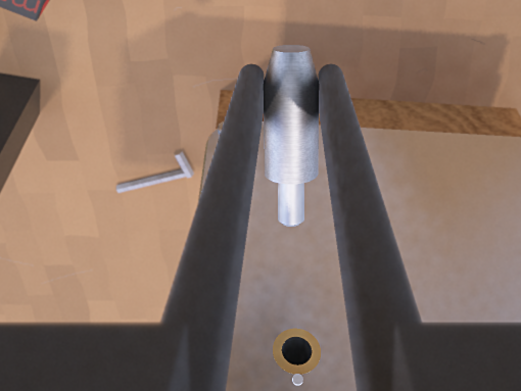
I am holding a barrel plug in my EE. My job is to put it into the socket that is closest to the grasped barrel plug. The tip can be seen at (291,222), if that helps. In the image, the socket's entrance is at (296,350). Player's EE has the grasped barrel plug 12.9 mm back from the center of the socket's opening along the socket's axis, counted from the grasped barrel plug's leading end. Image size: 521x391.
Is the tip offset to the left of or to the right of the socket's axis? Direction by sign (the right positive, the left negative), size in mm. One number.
-5.0
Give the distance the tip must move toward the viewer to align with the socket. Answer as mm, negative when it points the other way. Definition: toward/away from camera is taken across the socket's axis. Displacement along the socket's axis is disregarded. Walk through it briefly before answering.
Tip at (291,222), socket at (296,350)
Gap along the axis ≈ 12.9 mm
Pushed straight in, it lands at (285,262)
Its miss has a component of 84.7 px away from the viewer
Scale that way ≈ 4.27 px/mm
Offset = 84.7 / 4.27 = 19.8 mm
Final answer: 19.8
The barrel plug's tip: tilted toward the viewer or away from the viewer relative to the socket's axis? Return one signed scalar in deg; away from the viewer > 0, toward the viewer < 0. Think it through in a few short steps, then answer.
If it were straight, the barrel plug would be seen about 42° from end-on
It's seen about 62° from end-on
Its rear end leans 62 - 42 = 20° away from the viewer, so its tip points toward the viewer
Final answer: -20
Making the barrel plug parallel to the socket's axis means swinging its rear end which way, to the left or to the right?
Right
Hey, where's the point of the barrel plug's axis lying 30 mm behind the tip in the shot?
(291,82)
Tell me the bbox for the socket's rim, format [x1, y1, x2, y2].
[281, 336, 311, 365]
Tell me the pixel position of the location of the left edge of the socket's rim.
(281,348)
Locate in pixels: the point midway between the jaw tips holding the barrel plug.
(291,88)
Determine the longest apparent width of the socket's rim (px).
31 px
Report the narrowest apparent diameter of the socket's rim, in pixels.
28 px
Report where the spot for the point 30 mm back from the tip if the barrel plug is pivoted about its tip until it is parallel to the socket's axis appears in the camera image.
(306,108)
